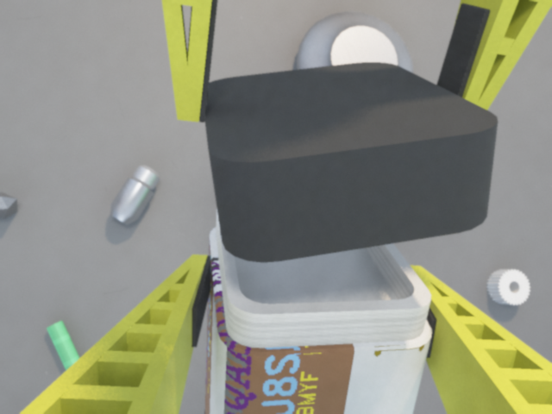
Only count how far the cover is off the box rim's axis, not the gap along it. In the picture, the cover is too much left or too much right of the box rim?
Too much right
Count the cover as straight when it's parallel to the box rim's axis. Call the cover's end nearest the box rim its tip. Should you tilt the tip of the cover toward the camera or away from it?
toward
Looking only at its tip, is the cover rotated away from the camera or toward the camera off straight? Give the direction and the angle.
Away from the camera, 4°
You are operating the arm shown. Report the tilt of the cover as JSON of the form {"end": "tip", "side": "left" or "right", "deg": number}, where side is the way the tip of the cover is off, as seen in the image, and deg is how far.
{"end": "tip", "side": "right", "deg": 9}
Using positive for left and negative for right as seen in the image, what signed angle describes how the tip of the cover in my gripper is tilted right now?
-9°
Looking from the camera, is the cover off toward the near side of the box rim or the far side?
Near side
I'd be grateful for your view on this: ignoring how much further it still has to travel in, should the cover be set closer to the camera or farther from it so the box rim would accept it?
farther
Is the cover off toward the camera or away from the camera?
toward the camera
